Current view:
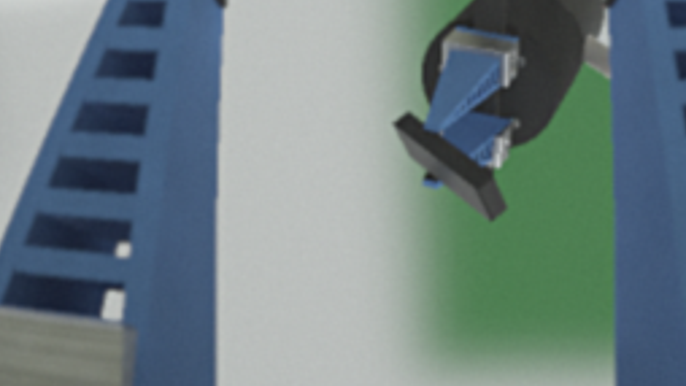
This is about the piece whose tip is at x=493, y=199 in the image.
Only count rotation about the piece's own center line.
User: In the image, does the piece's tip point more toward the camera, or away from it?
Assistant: Toward

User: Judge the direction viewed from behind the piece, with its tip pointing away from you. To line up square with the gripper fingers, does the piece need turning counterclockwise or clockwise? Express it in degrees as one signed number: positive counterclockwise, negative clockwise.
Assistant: 26.1
